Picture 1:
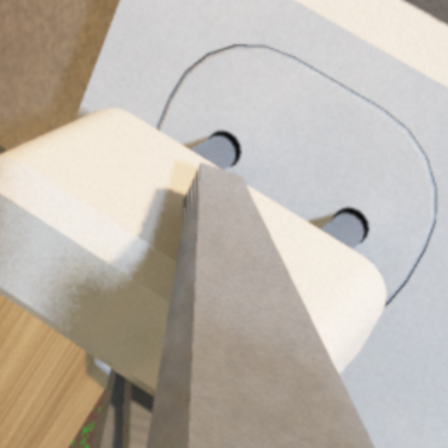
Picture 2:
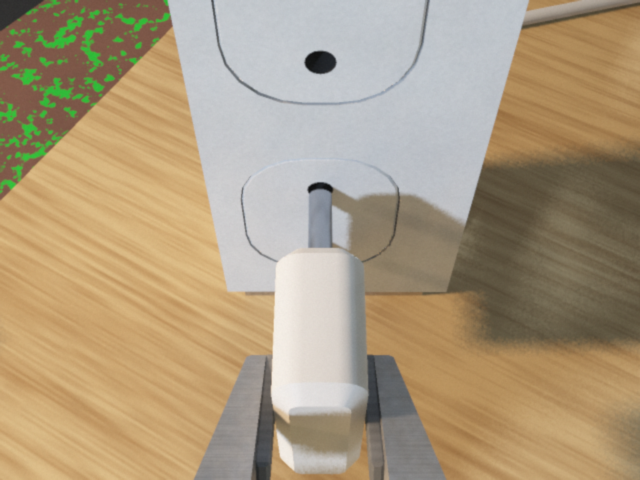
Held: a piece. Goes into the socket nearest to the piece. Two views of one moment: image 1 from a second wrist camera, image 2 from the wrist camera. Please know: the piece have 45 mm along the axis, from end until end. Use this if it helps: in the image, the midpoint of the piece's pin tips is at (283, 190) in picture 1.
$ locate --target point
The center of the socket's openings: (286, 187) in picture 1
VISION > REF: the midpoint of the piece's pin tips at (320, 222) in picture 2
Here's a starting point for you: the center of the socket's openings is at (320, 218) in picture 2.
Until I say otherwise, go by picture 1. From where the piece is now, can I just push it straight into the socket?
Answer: Yes. It's lined up and straight, so push it straight in.
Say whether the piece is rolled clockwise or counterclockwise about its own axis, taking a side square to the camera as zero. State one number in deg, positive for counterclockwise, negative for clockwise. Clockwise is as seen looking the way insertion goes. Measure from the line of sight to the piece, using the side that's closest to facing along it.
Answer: 26
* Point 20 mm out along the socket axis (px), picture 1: (219, 235)
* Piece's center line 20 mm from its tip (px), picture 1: (216, 238)
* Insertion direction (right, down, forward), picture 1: [0.45, -0.36, 0.82]
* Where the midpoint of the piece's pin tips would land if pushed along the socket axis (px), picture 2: (320, 218)
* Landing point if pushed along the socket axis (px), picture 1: (286, 187)
